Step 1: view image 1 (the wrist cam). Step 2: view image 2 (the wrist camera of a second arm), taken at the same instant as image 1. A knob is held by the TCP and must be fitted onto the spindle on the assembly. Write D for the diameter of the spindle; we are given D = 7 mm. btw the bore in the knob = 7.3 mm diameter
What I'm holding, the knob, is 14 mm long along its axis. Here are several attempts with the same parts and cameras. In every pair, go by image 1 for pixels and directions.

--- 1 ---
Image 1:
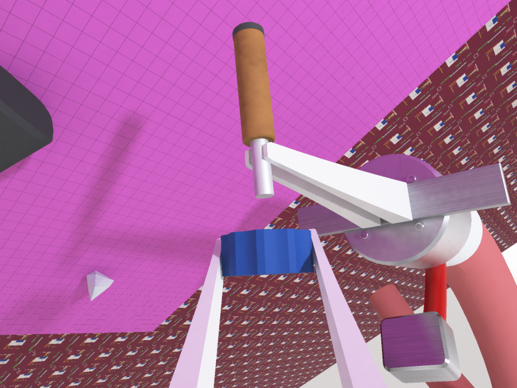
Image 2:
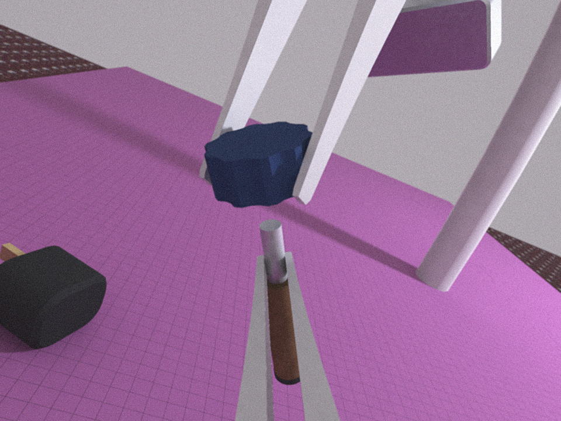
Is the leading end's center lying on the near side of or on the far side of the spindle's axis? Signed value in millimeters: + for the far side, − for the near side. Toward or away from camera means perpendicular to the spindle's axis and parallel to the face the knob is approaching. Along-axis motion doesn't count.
-1.4

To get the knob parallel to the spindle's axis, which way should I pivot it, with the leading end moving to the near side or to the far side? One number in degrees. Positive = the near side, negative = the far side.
-1.1

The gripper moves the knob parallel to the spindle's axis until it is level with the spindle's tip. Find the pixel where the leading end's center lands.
(262,195)

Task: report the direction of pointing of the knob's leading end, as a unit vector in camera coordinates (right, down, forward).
[-0.05, -0.98, 0.21]

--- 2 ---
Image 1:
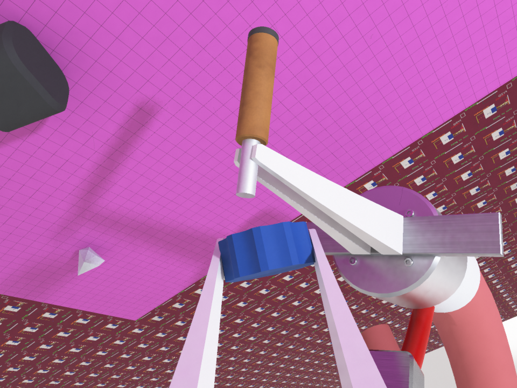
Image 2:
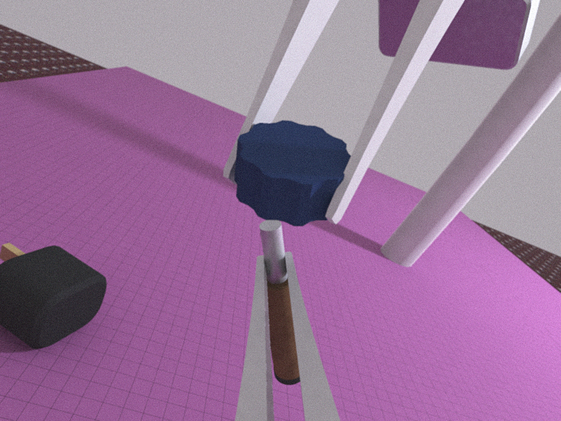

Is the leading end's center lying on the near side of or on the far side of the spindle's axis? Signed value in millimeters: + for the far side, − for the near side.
-1.5

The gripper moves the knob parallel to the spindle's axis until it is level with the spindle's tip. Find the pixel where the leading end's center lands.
(266,196)

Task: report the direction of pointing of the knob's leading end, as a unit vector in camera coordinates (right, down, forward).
[-0.21, -0.94, 0.26]

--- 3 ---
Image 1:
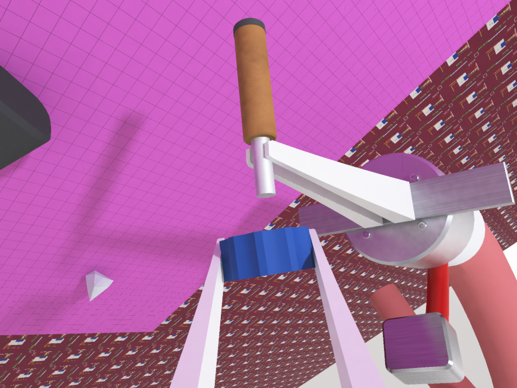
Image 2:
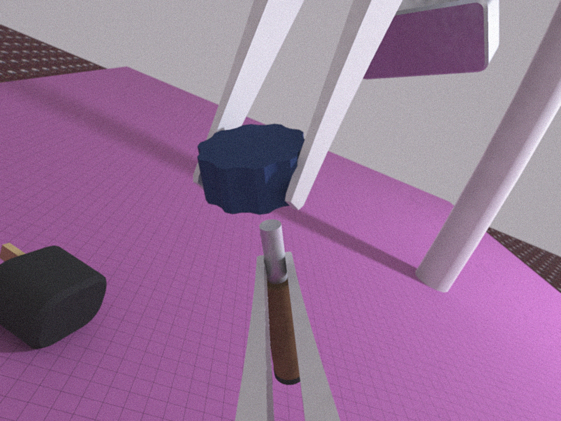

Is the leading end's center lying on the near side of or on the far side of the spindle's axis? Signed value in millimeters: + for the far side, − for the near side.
1.2

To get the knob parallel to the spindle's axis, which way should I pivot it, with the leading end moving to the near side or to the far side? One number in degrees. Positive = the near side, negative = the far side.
-1.8

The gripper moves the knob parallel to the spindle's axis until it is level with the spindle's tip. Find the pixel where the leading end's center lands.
(260,196)

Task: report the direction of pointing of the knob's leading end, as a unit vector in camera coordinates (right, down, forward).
[-0.15, -0.97, 0.20]

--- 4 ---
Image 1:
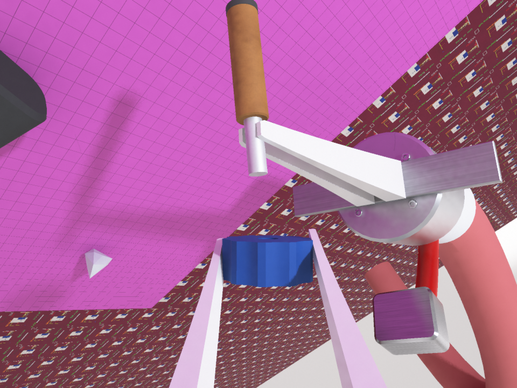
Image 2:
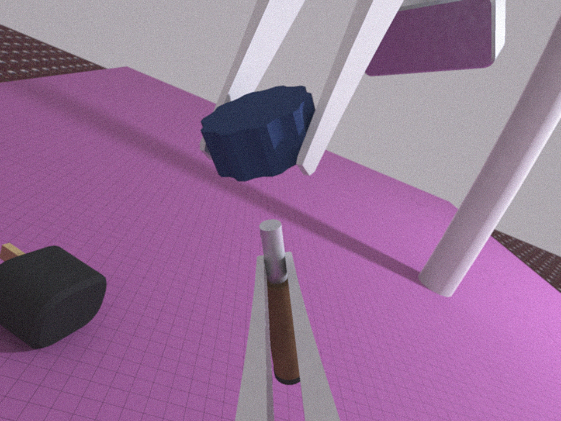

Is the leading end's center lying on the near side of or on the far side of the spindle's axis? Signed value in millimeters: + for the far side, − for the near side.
-2.3

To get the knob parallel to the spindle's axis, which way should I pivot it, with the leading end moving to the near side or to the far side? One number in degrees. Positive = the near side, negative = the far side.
-8.4

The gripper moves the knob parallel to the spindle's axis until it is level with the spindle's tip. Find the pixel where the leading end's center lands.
(261,172)

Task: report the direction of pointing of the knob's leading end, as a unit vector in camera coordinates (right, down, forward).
[0.01, -1.00, 0.03]
